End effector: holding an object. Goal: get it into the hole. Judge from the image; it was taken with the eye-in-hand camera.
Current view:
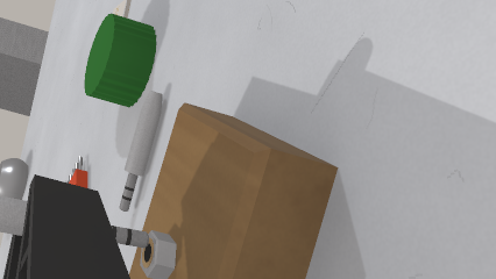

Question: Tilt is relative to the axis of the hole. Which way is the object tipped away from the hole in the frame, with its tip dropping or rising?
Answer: rising

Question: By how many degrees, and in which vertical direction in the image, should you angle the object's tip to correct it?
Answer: 3° down

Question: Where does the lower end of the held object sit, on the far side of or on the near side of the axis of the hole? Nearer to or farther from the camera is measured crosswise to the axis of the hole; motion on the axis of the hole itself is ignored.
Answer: near side

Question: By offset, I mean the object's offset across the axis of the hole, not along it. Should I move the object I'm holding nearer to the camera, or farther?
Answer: I should move it farther.

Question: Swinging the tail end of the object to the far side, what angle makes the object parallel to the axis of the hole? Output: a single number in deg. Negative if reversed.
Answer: -4

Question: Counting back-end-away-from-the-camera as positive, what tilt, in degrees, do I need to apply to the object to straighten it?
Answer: -4 degrees

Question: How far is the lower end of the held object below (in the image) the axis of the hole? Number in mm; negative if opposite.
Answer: -3

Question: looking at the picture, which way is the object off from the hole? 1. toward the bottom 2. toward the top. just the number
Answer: 2
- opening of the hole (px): (147, 252)
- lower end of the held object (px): (147, 240)
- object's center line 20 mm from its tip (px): (61, 224)
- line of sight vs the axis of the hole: 68 deg
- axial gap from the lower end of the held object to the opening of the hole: 2 mm
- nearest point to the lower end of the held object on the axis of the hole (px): (141, 251)
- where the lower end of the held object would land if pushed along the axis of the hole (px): (154, 241)
